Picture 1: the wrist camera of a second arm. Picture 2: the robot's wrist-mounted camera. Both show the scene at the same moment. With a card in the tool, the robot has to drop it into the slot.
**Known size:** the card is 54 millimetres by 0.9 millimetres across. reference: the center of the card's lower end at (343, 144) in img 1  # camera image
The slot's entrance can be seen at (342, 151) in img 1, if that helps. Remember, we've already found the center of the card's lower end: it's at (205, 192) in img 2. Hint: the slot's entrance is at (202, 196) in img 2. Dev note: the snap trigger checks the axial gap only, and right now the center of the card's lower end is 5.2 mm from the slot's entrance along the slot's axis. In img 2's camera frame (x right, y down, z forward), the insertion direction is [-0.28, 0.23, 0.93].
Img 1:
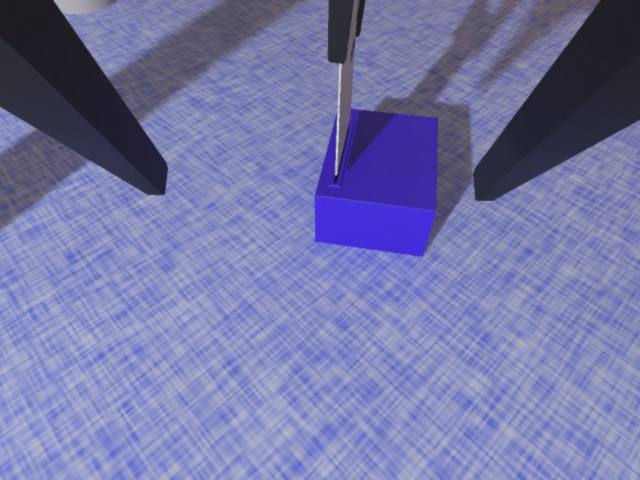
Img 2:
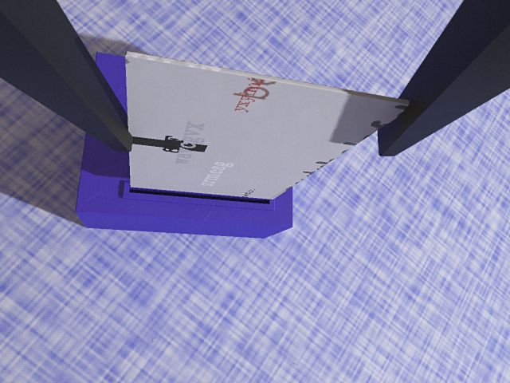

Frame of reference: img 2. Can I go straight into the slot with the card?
Yes. It's lined up and straight, so push it straight in.
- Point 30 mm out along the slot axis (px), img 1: (344, 106)
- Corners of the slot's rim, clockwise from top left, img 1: (347, 123), (350, 123), (336, 182), (333, 182)
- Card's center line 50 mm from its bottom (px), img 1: (347, 62)
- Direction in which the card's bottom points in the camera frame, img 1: [0.00, 0.64, 0.77]
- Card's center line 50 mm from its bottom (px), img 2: (236, 148)
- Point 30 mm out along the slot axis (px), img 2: (218, 175)
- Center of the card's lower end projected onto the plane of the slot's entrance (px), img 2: (203, 195)
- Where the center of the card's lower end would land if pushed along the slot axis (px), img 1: (342, 151)
